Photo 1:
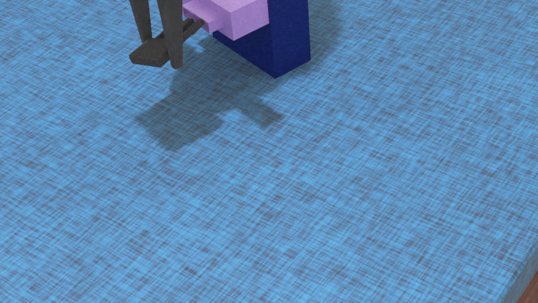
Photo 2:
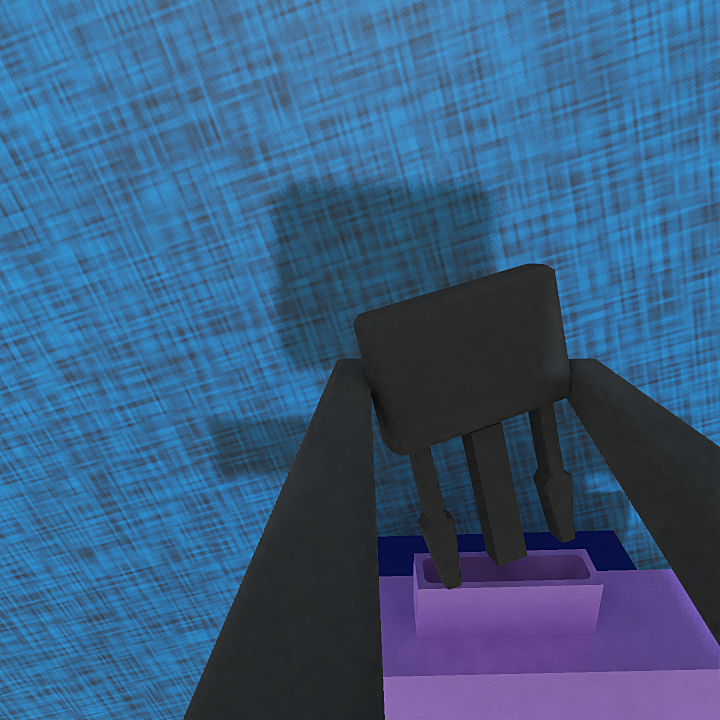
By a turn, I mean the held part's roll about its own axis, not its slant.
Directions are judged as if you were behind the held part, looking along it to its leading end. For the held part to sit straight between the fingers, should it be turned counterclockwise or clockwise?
Clockwise
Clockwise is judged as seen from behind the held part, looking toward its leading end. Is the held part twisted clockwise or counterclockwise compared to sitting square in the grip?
Counterclockwise
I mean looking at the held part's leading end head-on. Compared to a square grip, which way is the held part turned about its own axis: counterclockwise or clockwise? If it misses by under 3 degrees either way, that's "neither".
Clockwise
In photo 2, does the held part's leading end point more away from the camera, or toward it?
Away
